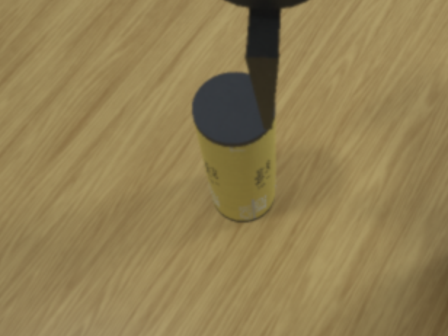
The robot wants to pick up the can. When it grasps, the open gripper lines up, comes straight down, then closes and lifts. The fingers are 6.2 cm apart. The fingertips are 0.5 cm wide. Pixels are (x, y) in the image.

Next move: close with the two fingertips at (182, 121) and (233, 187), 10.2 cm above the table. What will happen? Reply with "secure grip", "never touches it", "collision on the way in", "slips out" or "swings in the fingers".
slips out
